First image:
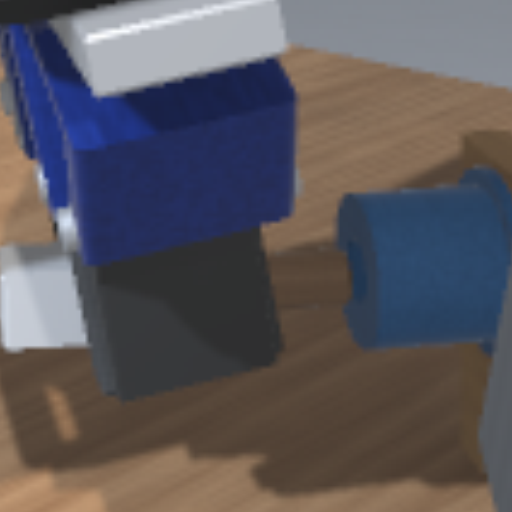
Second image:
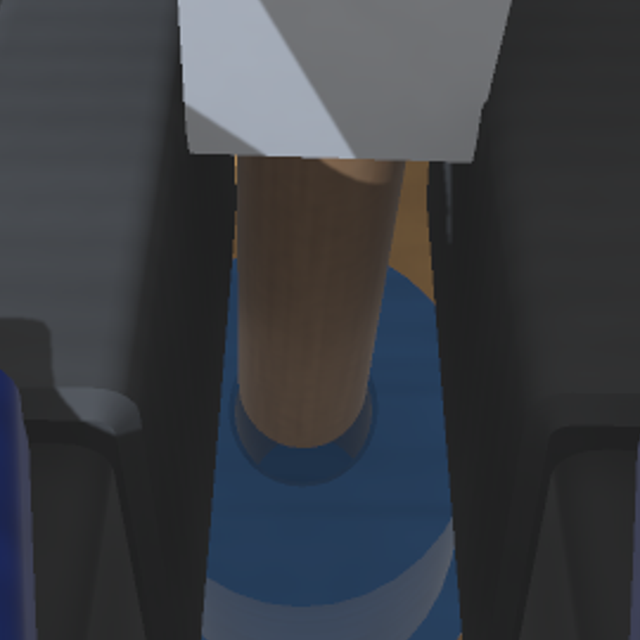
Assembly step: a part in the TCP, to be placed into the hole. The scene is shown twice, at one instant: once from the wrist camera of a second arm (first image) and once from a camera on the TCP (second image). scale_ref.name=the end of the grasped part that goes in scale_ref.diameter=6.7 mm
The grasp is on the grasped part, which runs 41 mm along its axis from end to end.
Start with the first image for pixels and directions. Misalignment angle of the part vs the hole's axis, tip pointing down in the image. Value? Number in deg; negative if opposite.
1

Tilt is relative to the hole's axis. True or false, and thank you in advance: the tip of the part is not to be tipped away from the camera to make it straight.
False
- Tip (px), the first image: (347, 277)
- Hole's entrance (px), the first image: (356, 271)
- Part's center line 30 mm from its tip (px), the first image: (95, 291)
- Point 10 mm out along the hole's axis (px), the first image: (274, 277)
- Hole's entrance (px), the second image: (303, 405)
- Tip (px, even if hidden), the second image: (302, 384)
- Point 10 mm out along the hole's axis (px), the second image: (299, 322)
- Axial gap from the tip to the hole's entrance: 1.2 mm
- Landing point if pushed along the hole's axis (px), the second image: (302, 393)
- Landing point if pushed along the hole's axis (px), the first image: (356, 276)
